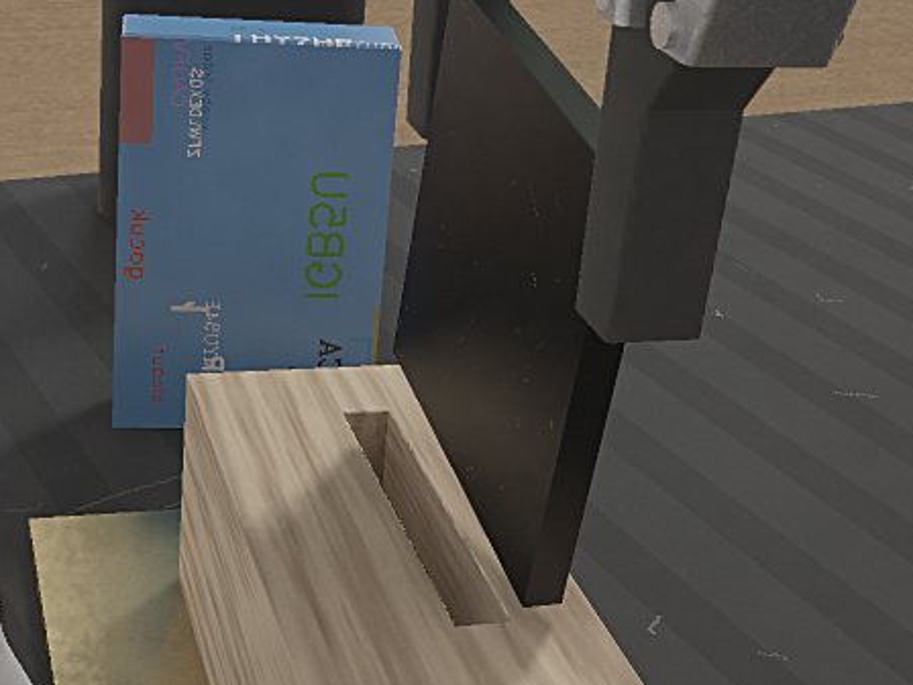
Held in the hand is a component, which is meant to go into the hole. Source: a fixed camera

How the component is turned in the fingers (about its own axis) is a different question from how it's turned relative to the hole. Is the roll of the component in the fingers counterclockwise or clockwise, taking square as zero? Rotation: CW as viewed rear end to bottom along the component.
counterclockwise
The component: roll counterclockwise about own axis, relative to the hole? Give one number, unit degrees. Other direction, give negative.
2
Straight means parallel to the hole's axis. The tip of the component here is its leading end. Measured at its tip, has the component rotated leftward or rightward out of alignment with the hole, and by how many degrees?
Leftward, 4°
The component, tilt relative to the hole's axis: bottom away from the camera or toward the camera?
away
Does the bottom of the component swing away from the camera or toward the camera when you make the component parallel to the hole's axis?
toward
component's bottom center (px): (469, 467)
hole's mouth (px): (418, 506)
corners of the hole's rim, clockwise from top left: (343, 412), (388, 410), (511, 620), (456, 625)
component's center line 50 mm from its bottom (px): (530, 160)
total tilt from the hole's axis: 10°
